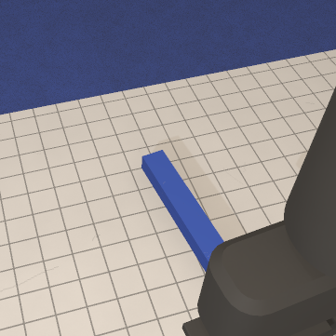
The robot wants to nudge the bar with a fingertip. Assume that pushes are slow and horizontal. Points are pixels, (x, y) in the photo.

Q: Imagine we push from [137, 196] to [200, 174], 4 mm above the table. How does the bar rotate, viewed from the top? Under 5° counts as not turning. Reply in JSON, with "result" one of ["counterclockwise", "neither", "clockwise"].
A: {"result": "clockwise"}

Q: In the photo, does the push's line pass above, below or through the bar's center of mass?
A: Above it

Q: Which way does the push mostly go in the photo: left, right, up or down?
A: right
